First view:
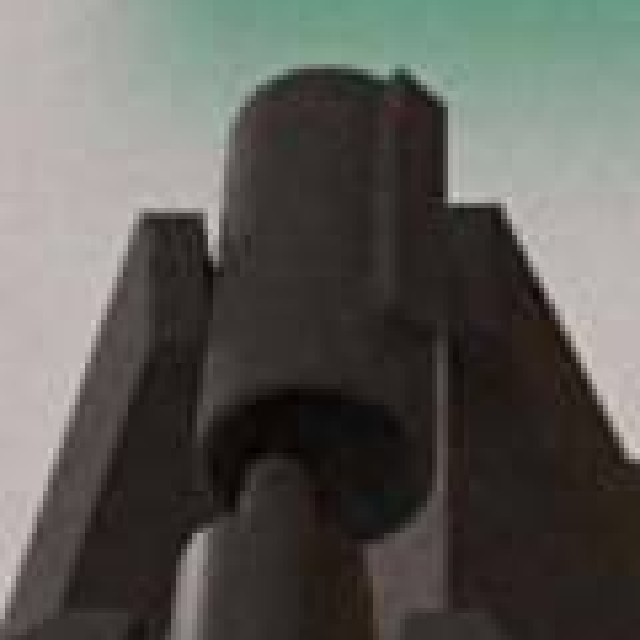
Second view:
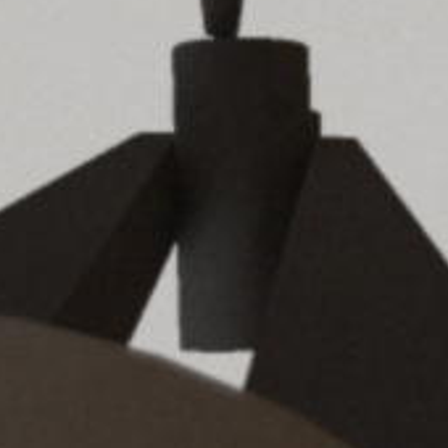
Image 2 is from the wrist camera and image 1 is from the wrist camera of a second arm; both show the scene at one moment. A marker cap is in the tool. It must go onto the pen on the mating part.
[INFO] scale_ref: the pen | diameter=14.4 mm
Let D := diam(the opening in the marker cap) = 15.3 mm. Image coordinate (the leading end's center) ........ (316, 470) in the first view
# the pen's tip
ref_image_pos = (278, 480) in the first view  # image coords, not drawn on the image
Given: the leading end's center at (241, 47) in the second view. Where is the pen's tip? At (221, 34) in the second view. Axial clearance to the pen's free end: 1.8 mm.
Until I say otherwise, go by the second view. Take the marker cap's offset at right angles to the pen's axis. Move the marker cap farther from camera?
Yes
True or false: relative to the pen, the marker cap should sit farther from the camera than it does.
True
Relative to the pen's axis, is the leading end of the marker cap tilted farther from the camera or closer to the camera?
closer
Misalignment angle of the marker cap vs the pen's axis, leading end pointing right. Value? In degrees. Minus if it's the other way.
-2
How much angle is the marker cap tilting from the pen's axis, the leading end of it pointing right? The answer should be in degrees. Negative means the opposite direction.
-2
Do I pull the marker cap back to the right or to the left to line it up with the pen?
left
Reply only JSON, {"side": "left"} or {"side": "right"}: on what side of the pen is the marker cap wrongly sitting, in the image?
{"side": "right"}
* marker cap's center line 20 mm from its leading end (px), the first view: (326, 292)
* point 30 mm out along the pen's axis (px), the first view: (287, 234)
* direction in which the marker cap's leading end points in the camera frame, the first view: [0.04, 0.75, -0.66]
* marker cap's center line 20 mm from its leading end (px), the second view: (245, 206)
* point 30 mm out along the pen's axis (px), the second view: (219, 271)
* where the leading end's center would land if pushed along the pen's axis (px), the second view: (241, 32)
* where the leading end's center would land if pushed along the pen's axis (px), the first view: (315, 486)
